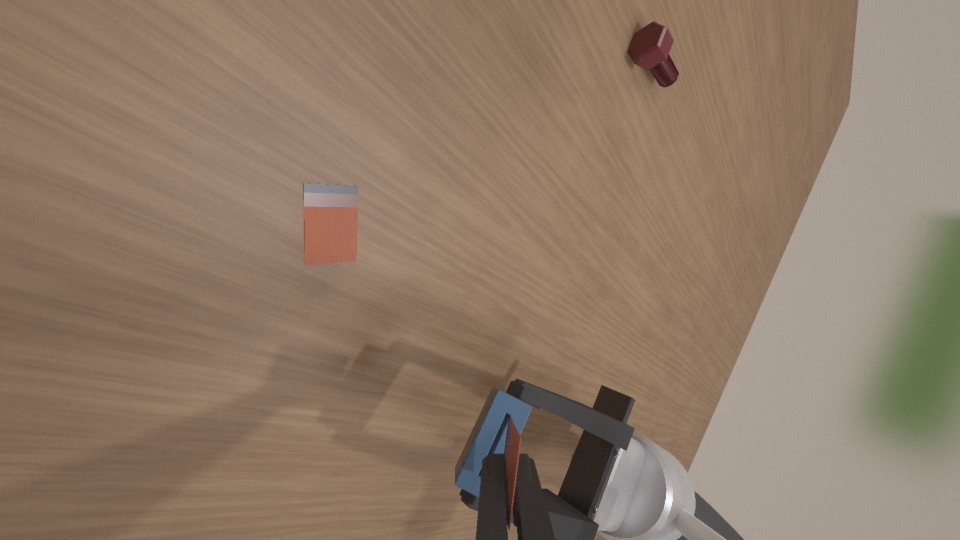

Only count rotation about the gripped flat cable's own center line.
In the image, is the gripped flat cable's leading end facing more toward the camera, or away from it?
away

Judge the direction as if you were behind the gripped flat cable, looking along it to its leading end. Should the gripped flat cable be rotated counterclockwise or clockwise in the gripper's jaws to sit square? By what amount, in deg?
counterclockwise, 7.9°

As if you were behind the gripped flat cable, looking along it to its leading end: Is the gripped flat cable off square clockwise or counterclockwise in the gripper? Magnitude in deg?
clockwise, 7.9°

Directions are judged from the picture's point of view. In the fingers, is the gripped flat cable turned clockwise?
yes
